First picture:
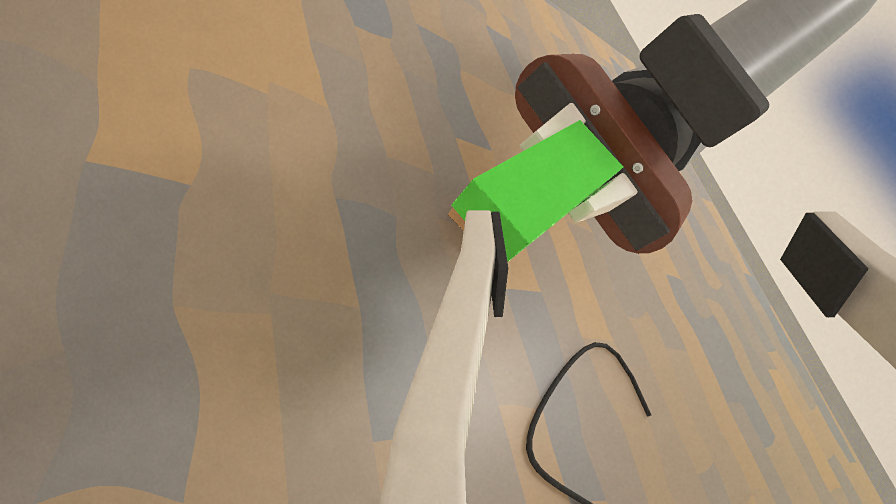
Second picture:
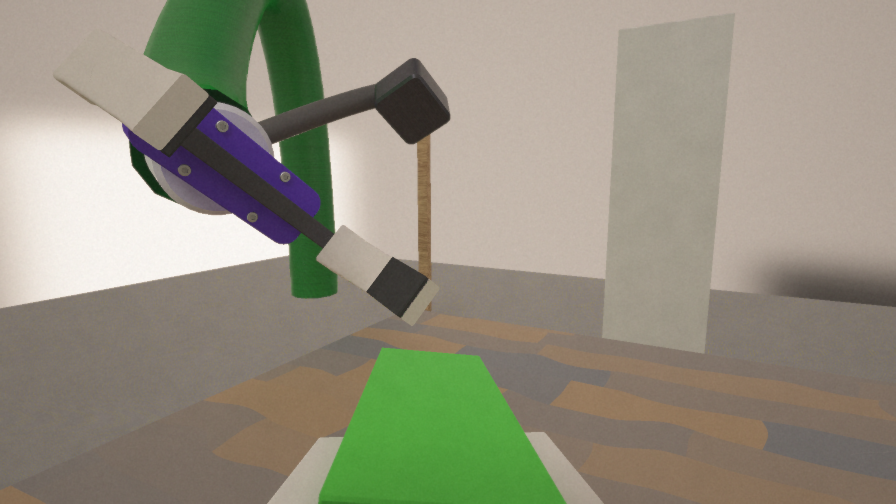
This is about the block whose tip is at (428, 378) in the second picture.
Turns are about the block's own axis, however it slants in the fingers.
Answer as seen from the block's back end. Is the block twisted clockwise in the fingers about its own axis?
Yes
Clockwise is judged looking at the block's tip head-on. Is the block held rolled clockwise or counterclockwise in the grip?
Counterclockwise
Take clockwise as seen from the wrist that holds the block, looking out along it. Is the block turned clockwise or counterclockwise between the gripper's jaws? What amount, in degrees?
6° clockwise
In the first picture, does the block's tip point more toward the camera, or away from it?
Toward
